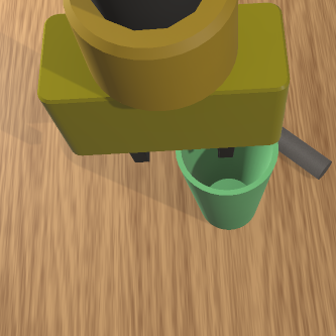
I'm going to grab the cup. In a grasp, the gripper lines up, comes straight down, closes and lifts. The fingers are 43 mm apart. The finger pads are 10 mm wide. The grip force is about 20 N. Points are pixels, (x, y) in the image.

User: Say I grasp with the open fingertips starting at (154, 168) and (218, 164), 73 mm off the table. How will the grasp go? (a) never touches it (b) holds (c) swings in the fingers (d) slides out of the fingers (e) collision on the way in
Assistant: b
